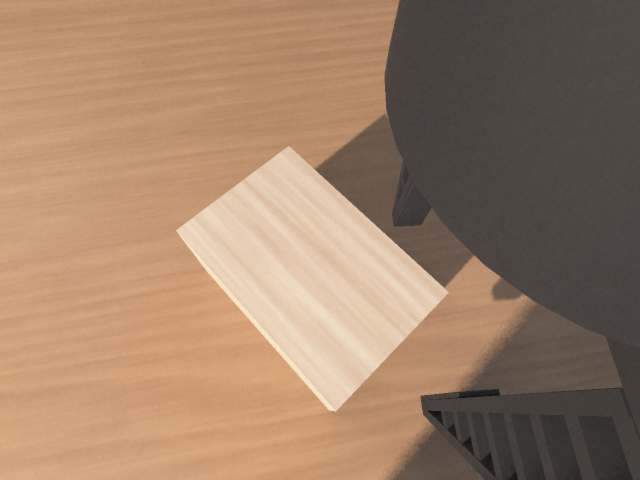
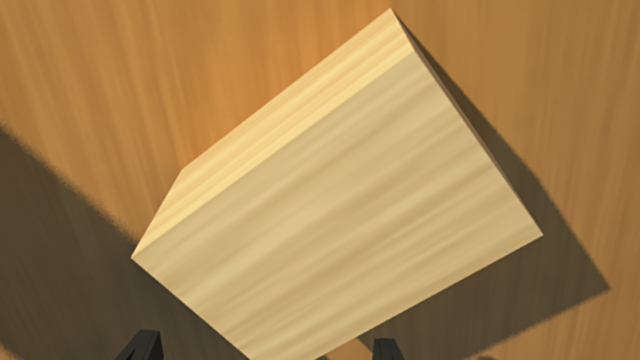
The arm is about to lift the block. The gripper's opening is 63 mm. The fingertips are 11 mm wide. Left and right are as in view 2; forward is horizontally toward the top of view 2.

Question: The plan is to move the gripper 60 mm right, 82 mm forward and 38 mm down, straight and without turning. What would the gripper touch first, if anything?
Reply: The block

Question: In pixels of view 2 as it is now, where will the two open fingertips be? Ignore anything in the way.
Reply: (366, 39) and (586, 46)
